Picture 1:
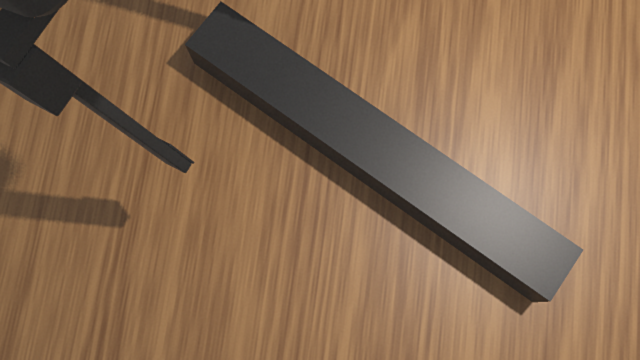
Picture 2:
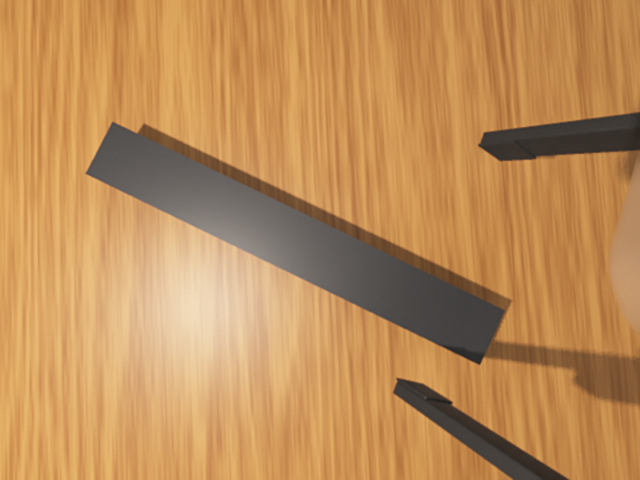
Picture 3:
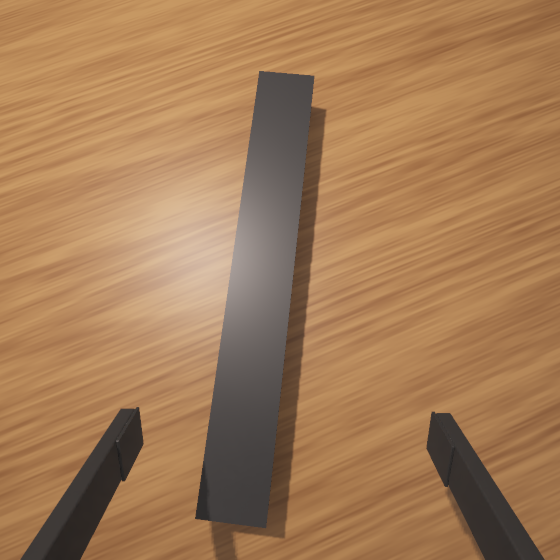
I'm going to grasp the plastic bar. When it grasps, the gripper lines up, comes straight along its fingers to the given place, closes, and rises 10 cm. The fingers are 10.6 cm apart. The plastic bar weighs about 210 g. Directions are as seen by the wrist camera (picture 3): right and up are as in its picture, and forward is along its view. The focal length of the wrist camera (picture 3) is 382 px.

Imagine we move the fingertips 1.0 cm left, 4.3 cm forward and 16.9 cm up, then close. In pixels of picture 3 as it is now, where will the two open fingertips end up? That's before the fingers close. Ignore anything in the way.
(153, 43) and (372, 43)

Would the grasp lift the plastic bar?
No.
